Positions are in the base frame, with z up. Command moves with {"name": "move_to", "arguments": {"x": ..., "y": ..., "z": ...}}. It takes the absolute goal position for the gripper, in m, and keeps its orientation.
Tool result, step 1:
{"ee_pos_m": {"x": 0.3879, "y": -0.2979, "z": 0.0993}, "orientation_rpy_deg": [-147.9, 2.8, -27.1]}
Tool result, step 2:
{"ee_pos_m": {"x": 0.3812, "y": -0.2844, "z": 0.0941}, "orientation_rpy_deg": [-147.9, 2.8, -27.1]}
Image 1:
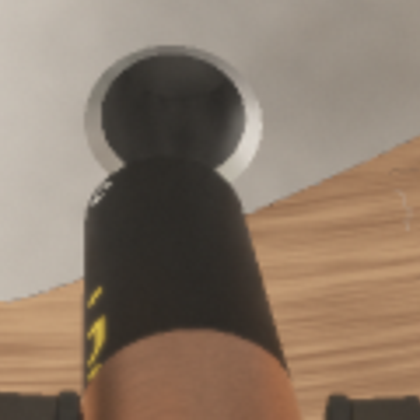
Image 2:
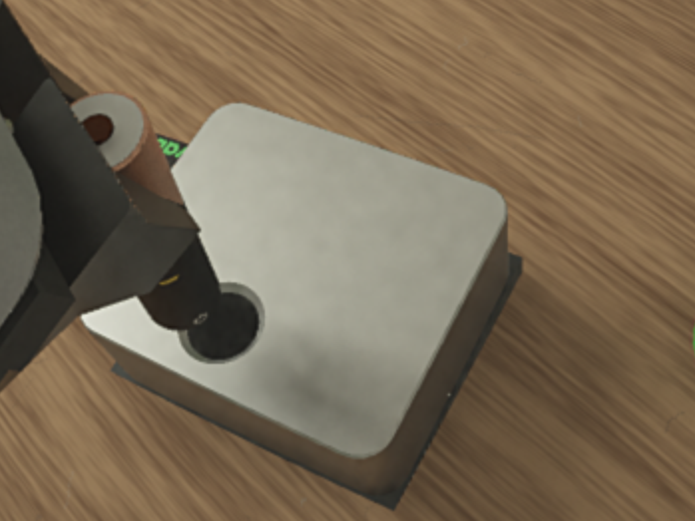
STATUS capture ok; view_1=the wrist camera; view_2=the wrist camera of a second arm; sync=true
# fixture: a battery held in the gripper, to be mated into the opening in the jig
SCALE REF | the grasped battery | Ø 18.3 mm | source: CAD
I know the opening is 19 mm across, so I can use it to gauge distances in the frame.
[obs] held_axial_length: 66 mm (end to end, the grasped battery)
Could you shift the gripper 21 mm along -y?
{"name": "move_to", "arguments": {"x": 0.3812, "y": -0.3054, "z": 0.0941}}
